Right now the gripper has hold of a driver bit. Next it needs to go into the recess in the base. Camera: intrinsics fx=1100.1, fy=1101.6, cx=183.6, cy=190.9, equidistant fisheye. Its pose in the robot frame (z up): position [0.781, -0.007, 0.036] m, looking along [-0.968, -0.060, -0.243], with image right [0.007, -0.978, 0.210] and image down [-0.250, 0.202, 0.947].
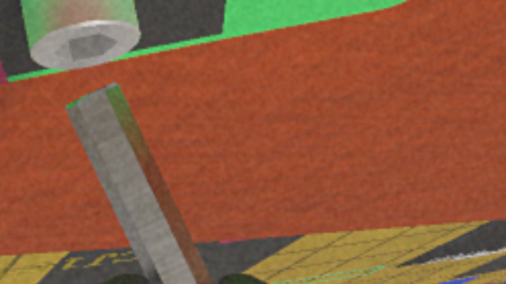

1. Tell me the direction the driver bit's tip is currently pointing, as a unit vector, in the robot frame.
[0.36, 0.24, -0.90]
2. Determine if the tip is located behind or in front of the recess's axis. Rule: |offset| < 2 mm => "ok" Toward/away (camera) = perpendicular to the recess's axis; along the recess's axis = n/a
ok
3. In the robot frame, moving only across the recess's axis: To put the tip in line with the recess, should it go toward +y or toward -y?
-y
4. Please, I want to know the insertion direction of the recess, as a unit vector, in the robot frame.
[0.00, 0.00, -1.00]
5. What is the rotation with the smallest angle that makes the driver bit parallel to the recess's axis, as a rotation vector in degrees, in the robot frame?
[-14, 21, 0]
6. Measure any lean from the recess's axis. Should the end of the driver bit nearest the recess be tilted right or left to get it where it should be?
right
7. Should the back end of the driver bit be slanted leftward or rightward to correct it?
It should be slanted leftward.
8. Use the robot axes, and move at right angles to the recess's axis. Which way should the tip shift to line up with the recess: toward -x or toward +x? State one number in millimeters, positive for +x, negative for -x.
1.4
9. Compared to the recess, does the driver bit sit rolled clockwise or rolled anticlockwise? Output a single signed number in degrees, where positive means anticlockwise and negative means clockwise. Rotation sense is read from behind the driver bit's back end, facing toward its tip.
5
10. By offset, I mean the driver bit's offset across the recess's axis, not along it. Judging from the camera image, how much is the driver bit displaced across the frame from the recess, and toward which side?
0.6 mm toward the left
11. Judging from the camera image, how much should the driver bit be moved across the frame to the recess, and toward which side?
0.6 mm toward the right
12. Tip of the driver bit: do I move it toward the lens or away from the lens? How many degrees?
Away from the lens, 22°
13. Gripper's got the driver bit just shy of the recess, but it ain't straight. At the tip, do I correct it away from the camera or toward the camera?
Away
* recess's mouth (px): (86, 47)
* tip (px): (90, 93)
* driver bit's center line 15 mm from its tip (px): (140, 198)
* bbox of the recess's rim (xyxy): [55, 34, 116, 60]
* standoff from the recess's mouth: 5.8 mm
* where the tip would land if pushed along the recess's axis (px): (82, 52)
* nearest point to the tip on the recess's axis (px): (94, 88)
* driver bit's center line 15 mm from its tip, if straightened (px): (112, 204)
